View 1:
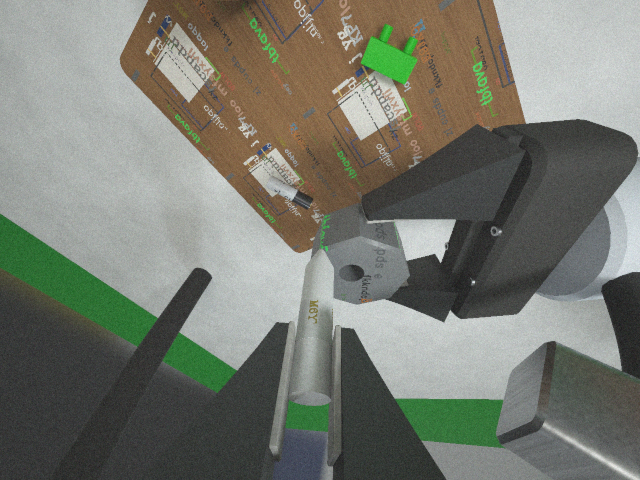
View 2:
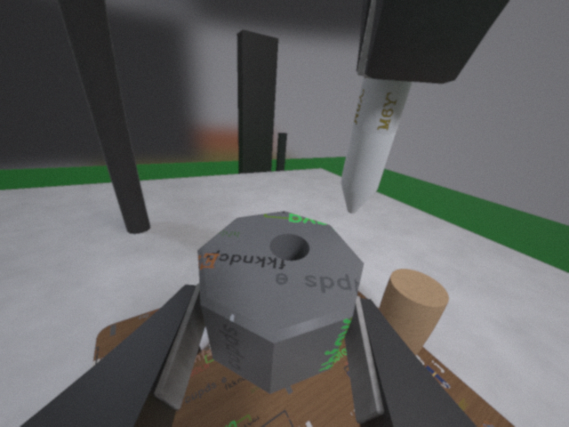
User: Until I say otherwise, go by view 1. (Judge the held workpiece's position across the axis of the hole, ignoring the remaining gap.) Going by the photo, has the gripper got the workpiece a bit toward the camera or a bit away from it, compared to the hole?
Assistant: A bit toward the camera, 19 mm.

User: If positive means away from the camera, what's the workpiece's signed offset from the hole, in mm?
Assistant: -19 mm

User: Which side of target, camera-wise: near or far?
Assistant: Near.

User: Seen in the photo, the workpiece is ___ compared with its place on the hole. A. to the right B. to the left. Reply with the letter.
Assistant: B

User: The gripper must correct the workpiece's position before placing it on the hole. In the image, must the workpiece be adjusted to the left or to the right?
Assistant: To the right

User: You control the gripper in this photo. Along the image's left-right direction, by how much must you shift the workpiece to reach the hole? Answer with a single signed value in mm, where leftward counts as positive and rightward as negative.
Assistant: -14 mm
